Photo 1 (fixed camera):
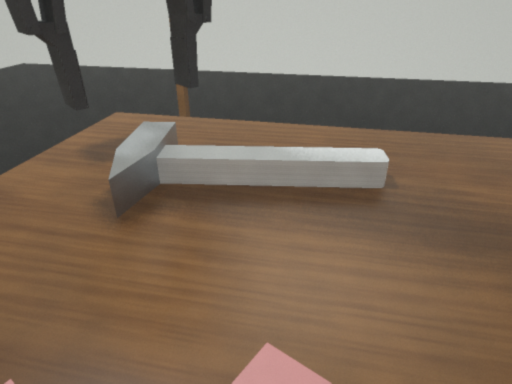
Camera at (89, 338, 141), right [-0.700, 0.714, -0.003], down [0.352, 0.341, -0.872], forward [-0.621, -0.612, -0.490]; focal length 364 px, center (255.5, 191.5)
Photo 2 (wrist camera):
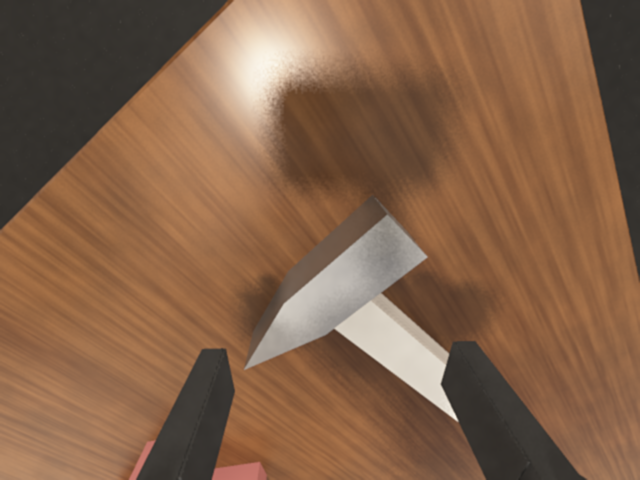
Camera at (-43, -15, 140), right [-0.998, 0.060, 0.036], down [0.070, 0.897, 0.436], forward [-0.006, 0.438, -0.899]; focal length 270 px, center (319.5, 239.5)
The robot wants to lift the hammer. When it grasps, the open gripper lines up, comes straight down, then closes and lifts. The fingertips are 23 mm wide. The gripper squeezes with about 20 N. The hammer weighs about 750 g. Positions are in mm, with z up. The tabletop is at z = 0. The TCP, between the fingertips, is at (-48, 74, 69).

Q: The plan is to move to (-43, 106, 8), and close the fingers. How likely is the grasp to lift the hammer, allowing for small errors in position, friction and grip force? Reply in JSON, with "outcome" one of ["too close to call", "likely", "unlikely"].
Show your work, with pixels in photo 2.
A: Open fingertips: (258, 322) and (387, 318)
Their height above the table: 8 mm
Way in: a finger hits the hammer at (252, 355).
Answer: {"outcome": "unlikely"}

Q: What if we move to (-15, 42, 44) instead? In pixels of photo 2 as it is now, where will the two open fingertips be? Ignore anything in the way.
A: (149, 269) and (350, 265)

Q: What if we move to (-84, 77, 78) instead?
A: (329, 390) and (555, 382)

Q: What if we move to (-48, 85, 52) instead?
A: (246, 354) and (425, 348)

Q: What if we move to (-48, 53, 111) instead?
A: (156, 479) and (549, 462)
